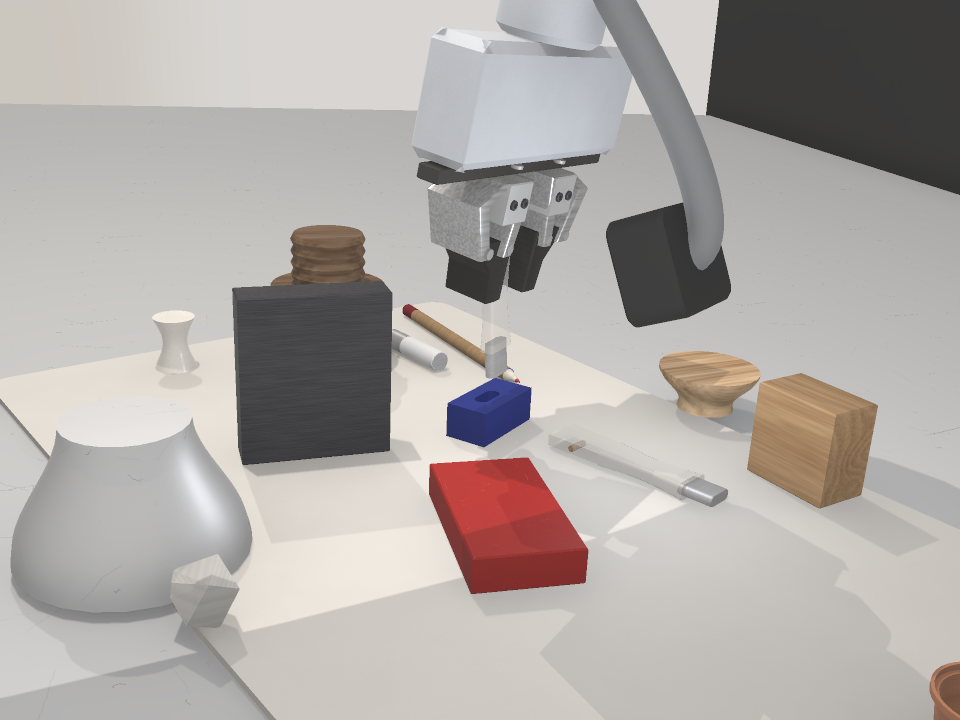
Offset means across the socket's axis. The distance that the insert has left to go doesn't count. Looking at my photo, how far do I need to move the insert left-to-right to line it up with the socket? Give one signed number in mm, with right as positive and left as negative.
-4 mm

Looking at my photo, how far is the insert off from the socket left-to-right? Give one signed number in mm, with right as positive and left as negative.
+4 mm

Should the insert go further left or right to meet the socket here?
left

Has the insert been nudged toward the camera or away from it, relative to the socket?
Toward it

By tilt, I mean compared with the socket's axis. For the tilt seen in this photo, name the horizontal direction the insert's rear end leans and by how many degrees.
Left, 4°
